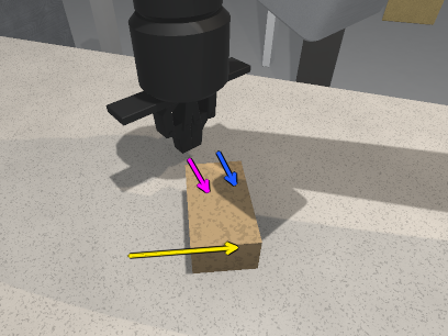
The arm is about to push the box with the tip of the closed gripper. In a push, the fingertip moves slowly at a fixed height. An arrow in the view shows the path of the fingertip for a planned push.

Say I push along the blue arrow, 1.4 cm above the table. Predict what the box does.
It slides, and turns clockwise by about 10° (seen from above).
